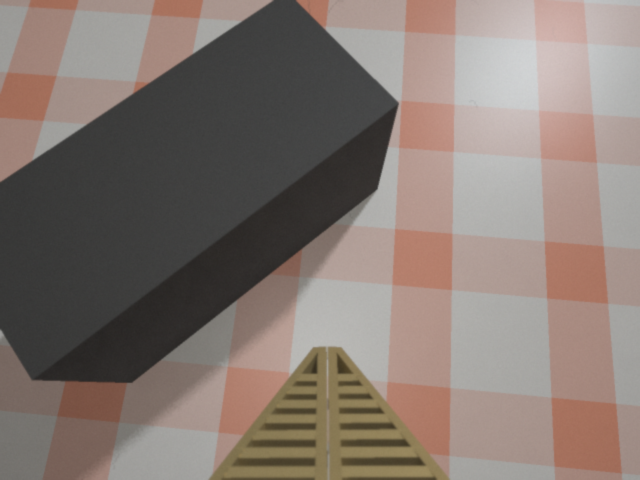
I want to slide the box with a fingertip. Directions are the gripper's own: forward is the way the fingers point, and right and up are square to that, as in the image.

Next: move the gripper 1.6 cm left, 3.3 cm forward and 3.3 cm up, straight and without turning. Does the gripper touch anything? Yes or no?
Yes

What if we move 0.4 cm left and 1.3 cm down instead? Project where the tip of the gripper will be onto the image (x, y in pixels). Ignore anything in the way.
[310, 415]

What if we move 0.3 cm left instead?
[313, 374]

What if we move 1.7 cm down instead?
[327, 428]

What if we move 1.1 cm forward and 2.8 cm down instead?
[327, 421]
